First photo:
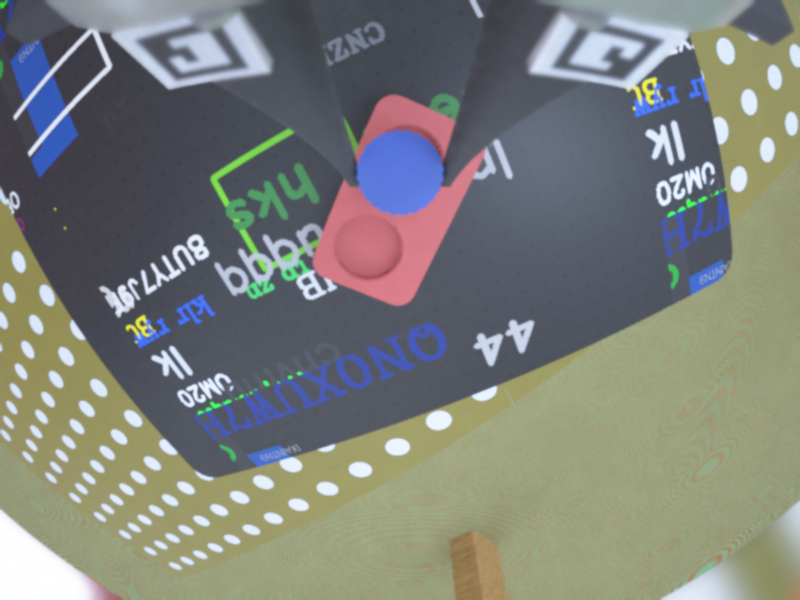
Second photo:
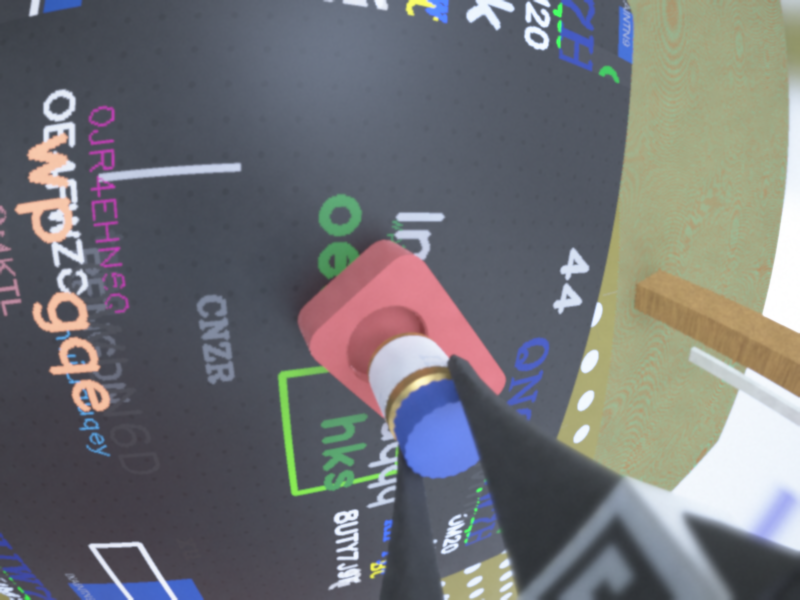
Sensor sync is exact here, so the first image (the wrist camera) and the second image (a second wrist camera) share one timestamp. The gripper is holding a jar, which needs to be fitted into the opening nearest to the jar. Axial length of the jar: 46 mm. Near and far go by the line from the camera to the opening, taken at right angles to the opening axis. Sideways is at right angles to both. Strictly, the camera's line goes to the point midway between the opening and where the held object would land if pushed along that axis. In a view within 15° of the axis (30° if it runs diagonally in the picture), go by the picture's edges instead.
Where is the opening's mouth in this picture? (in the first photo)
(406, 161)
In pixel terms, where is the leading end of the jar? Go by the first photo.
(399, 176)
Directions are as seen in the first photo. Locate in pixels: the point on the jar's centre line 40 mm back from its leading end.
(400, 173)
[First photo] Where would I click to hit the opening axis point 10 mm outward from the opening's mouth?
(407, 164)
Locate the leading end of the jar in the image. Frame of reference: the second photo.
(404, 365)
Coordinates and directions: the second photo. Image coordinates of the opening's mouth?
(388, 346)
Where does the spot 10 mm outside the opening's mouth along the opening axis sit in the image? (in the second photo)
(399, 359)
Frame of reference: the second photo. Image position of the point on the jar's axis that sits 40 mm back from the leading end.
(443, 429)
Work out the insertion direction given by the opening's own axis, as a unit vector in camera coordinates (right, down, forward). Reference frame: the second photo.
[-0.40, -0.36, 0.84]
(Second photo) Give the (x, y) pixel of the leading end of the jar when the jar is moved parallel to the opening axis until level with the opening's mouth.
(396, 357)
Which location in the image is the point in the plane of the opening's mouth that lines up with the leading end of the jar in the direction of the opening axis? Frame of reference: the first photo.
(399, 174)
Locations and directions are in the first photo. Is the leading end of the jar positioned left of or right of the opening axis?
Left
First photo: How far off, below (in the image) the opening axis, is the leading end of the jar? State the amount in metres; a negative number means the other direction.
+0.0054
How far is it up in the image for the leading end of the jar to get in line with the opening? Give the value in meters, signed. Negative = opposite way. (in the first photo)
+0.0054
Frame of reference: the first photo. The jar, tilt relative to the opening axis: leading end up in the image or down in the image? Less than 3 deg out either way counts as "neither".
Down
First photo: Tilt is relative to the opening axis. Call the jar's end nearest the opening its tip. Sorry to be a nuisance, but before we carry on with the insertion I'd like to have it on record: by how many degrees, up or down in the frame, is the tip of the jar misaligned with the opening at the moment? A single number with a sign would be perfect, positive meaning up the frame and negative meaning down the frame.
-9°
